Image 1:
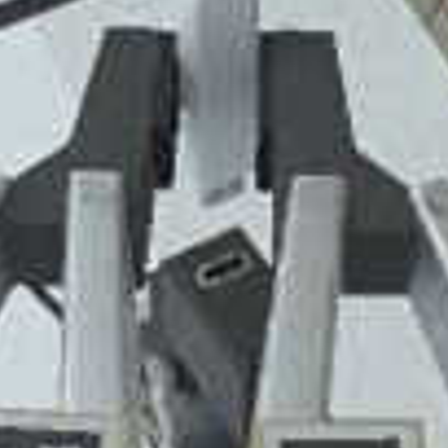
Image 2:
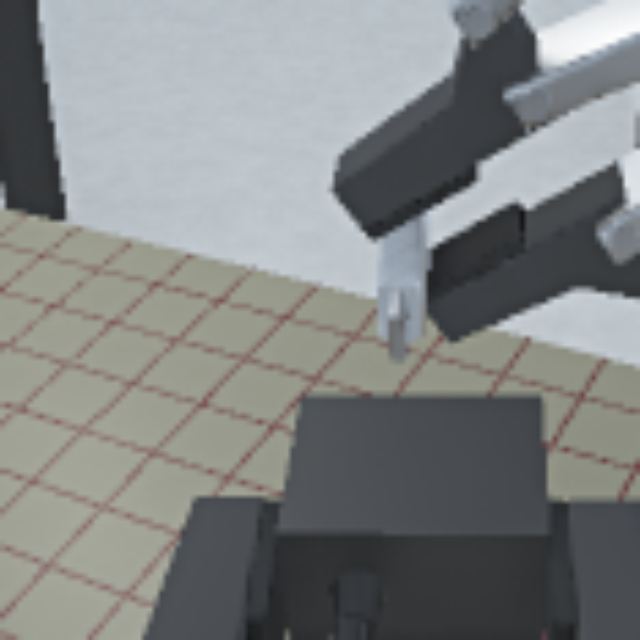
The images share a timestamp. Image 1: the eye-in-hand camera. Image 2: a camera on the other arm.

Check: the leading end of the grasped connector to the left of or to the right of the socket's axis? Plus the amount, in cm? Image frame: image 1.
Right, 0.02 cm

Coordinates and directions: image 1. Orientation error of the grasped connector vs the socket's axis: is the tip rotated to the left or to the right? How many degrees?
0.0°

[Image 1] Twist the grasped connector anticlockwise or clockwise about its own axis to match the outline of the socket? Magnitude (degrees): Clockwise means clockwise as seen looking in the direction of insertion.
Anticlockwise, 1.8°

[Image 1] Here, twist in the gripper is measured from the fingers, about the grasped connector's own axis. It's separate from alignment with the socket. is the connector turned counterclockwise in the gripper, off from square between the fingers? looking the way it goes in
yes

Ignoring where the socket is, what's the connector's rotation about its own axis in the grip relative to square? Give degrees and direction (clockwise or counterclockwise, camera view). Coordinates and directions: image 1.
31.0° counterclockwise

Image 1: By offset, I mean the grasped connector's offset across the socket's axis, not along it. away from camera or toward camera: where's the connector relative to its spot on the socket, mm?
toward camera, 2.0 mm

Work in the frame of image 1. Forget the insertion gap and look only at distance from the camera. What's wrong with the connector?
Too close to the camera.

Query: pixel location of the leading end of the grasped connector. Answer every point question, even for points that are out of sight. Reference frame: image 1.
(222, 197)

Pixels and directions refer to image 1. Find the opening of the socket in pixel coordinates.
(223, 269)

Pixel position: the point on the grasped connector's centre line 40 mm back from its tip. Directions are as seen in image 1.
(217, 6)

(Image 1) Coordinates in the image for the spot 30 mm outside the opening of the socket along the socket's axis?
(220, 155)

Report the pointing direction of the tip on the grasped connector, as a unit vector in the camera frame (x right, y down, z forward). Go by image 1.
[0.00, 0.77, 0.63]

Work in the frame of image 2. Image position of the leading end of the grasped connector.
(397, 339)

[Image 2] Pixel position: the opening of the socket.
(374, 441)

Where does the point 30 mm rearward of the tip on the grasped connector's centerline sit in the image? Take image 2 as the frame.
(407, 236)

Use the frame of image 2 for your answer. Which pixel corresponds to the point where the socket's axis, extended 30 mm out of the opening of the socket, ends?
(387, 315)

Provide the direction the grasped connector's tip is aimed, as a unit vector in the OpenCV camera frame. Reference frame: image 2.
[0.00, 0.62, -0.78]

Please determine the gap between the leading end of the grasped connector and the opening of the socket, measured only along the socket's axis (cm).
2.22 cm

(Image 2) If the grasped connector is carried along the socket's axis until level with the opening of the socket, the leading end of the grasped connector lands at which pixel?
(388, 436)

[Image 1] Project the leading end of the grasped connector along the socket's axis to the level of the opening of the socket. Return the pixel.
(224, 278)

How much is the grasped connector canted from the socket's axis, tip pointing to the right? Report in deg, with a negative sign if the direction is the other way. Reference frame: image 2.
0.0
